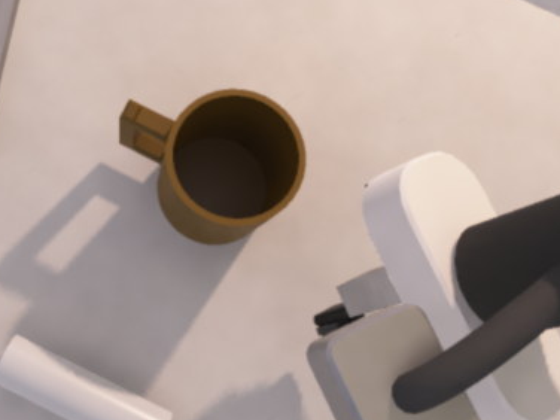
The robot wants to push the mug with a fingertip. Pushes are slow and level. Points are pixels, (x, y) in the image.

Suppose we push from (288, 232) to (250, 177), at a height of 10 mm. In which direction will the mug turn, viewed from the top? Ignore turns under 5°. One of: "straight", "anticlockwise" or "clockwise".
anticlockwise
